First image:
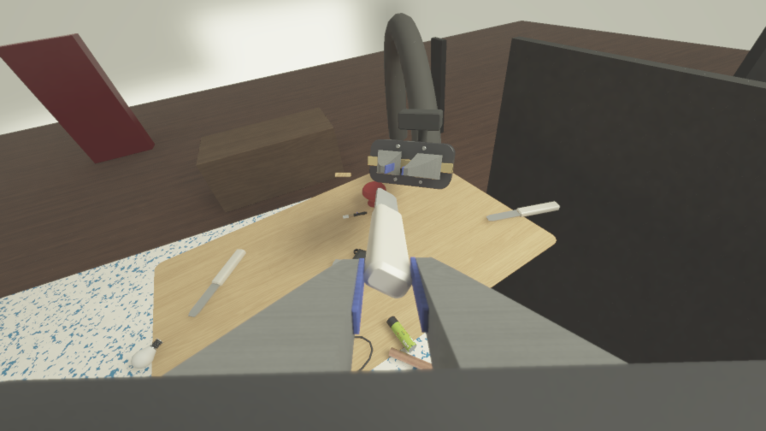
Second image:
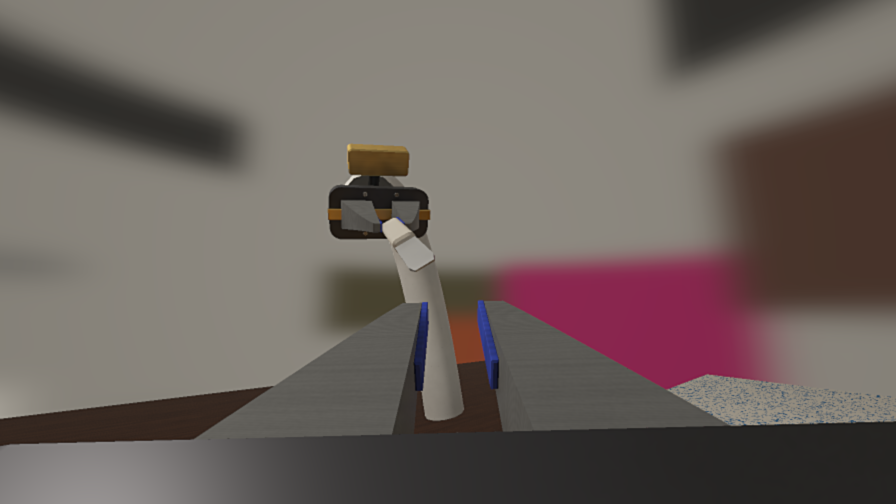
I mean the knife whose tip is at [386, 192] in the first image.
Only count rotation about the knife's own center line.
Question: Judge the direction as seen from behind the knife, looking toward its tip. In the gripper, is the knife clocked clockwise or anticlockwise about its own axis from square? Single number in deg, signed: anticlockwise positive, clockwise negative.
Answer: -30.2
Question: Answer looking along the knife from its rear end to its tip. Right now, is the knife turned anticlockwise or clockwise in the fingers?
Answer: Clockwise
